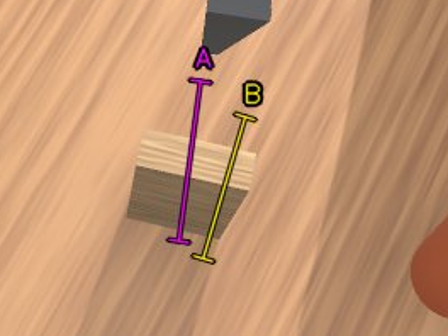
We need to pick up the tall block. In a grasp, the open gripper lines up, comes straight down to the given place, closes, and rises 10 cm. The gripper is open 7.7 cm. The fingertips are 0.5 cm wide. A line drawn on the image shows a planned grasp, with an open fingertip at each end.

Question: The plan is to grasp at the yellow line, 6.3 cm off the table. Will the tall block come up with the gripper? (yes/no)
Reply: yes
